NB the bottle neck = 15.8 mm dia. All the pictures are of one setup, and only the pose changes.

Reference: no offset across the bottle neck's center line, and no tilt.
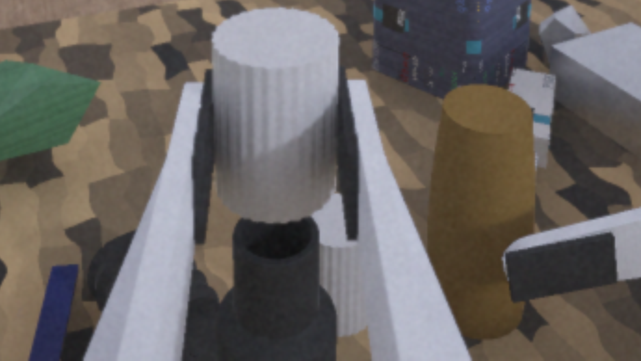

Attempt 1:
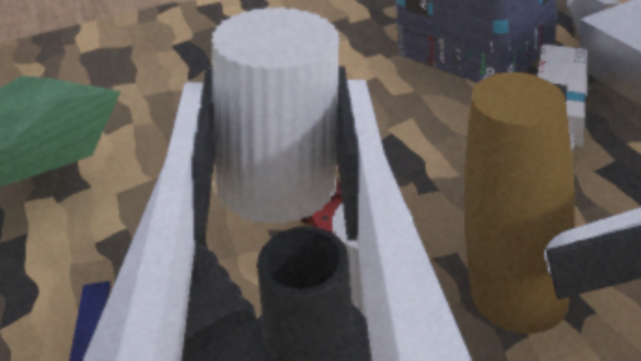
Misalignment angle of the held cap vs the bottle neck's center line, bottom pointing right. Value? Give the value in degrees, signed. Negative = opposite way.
-4

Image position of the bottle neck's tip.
x=302, y=258

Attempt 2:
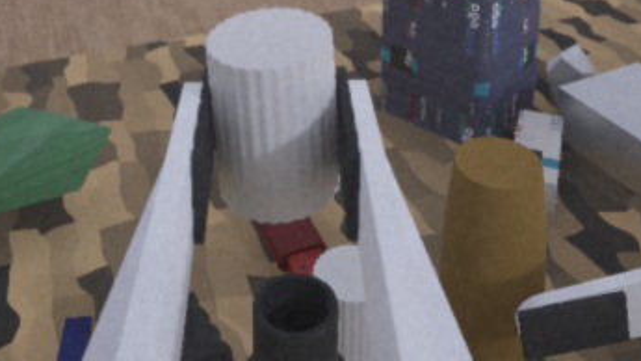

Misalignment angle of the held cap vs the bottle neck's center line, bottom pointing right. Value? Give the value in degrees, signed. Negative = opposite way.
4

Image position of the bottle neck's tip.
x=295, y=303

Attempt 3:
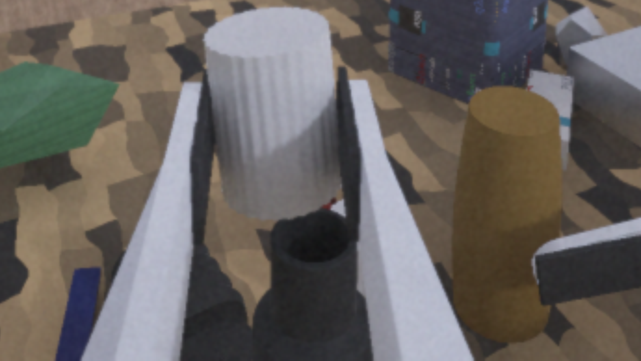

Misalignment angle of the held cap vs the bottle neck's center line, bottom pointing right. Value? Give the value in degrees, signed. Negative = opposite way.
6

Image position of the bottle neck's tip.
x=314, y=235

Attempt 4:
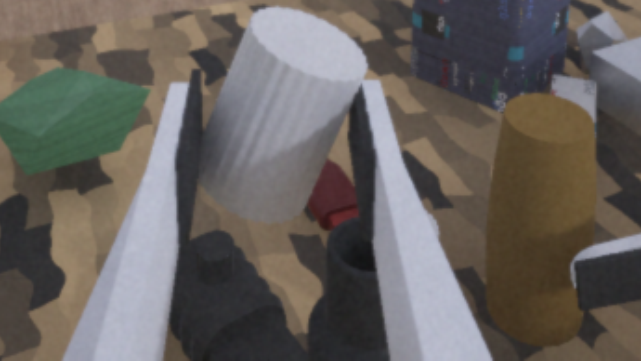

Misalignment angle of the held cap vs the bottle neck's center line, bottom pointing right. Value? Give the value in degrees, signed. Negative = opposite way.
-21

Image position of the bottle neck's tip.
x=369, y=244

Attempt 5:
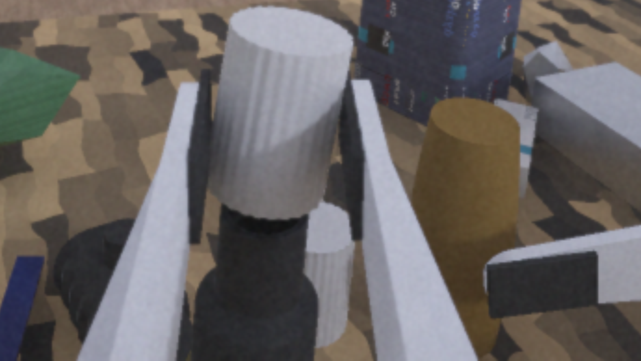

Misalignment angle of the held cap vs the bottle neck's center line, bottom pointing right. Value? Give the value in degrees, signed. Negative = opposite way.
-5

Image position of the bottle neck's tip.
x=264, y=209

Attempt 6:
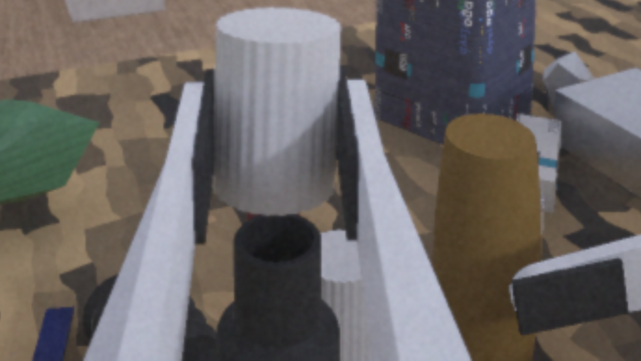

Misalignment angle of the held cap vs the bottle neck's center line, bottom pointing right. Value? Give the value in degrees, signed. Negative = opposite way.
-2

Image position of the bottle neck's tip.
x=277, y=237
